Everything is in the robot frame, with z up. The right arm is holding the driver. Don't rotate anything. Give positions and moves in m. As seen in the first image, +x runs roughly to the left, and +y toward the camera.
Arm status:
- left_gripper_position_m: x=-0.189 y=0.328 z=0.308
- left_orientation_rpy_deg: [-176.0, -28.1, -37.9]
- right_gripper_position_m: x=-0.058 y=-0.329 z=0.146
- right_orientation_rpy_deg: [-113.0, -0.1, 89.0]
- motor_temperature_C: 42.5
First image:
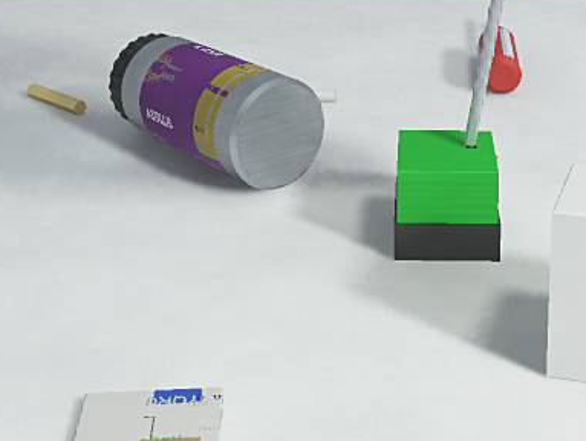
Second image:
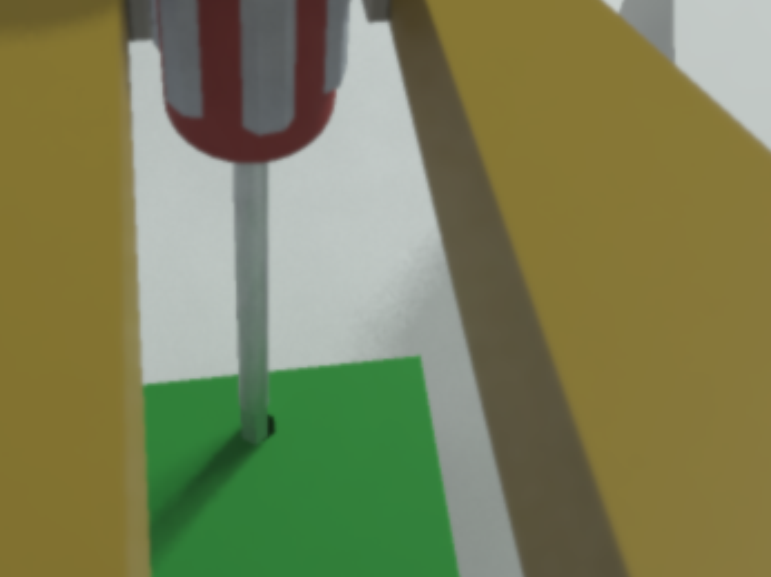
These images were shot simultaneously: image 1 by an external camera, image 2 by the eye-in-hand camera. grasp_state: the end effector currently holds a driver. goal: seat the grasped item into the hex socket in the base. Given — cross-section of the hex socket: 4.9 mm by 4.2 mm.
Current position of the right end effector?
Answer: x=-0.058 y=-0.329 z=0.146

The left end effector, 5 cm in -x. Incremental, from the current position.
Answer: x=-0.050 y=0.000 z=0.000
